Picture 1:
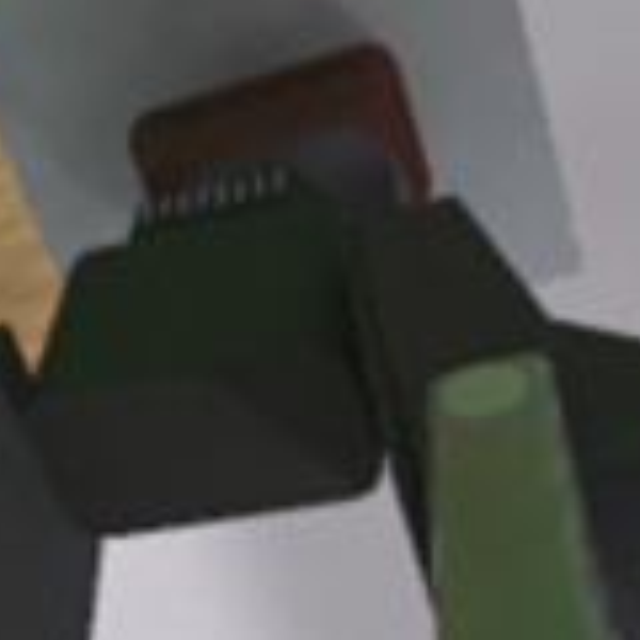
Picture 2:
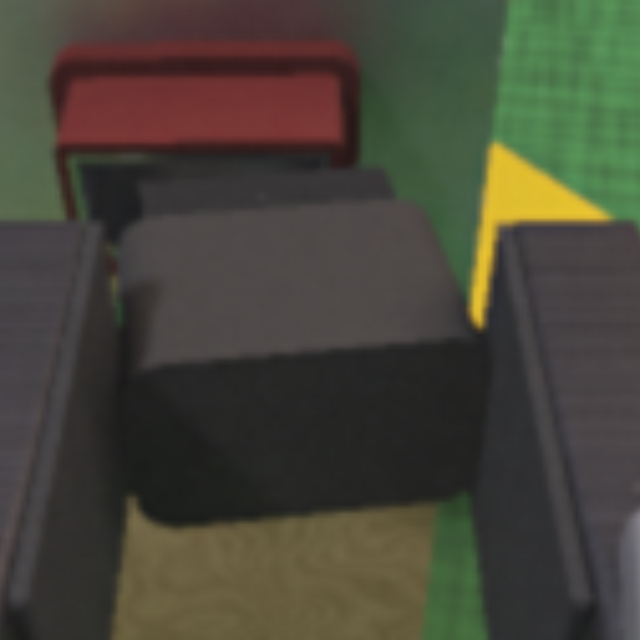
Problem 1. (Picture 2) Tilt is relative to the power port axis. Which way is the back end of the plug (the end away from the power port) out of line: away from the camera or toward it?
Toward it
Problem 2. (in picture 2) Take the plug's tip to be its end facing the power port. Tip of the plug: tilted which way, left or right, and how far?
7° to the left
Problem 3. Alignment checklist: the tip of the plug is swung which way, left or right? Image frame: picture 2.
left
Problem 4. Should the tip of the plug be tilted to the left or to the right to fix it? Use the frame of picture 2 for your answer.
The tip should be tilted to the right.
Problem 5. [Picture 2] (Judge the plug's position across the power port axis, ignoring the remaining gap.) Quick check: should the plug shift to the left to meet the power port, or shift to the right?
It should shift to the left.
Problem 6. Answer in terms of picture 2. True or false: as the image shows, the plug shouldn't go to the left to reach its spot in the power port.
False
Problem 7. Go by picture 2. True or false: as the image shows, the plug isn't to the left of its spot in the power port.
True
